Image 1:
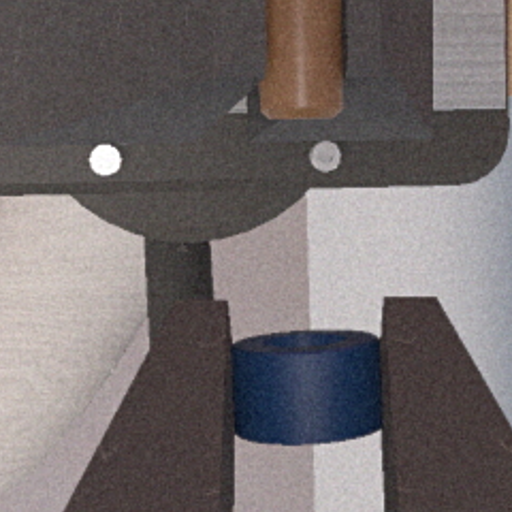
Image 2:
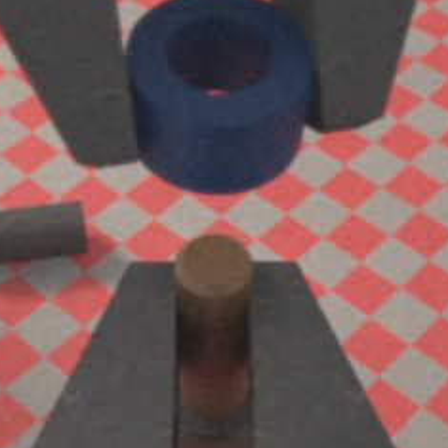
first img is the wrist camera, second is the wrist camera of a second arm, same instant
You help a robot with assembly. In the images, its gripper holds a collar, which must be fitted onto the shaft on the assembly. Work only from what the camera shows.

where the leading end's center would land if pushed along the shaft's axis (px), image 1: [300, 119]
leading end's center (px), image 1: [304, 340]
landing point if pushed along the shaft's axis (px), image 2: [214, 269]
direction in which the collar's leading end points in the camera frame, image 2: [-0.04, 0.58, 0.81]
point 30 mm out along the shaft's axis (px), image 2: [213, 58]
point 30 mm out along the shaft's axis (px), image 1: [306, 414]
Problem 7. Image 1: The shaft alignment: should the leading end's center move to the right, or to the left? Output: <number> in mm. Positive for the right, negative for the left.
0.1
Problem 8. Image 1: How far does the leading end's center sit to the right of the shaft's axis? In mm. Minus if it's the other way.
-0.1
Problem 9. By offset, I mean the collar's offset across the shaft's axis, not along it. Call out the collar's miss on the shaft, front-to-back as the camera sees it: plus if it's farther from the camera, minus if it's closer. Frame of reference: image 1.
+1.3 mm
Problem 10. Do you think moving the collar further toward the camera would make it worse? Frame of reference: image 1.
No
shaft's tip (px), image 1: [301, 118]
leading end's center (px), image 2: [215, 128]
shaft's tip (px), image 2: [213, 259]
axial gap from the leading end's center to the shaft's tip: 22.6 mm
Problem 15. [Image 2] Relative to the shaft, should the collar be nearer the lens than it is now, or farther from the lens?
Farther
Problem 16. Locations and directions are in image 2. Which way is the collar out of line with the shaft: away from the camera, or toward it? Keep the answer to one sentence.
It is out of line toward the camera.
